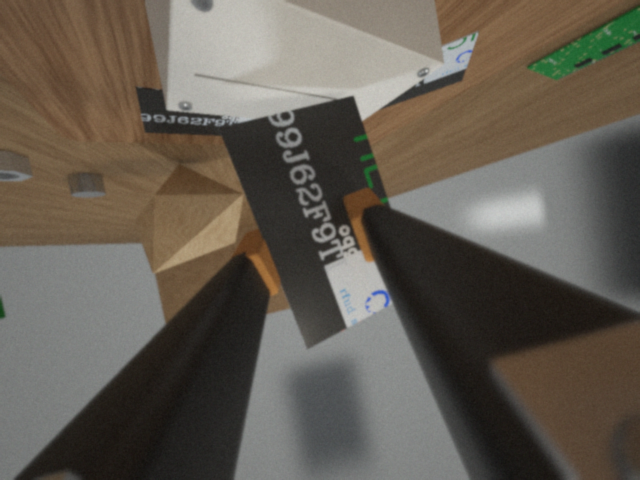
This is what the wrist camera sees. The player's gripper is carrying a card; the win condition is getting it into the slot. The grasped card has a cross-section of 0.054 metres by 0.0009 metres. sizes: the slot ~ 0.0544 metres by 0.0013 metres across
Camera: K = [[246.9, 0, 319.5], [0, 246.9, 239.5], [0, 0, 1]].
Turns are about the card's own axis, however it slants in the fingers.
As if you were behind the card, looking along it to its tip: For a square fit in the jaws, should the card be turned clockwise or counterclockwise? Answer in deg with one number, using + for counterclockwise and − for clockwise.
+23
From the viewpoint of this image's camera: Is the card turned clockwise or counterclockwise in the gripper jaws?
Clockwise
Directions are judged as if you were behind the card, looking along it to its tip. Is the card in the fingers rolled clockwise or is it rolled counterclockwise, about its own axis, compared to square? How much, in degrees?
23° clockwise
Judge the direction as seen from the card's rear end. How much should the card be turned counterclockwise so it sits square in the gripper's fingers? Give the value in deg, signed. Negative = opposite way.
+23
